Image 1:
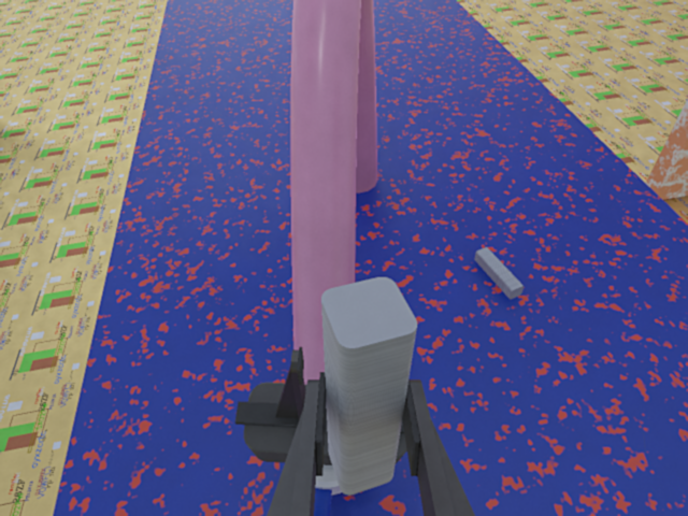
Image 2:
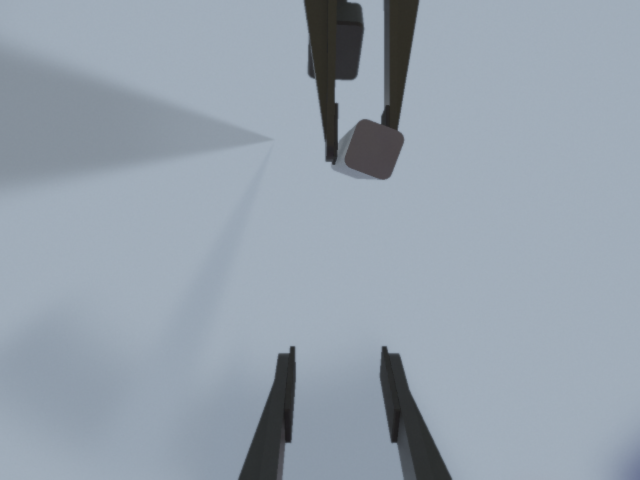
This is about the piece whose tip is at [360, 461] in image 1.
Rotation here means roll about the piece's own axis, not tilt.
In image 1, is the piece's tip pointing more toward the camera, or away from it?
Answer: away
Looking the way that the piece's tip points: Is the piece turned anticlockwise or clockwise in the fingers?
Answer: anticlockwise
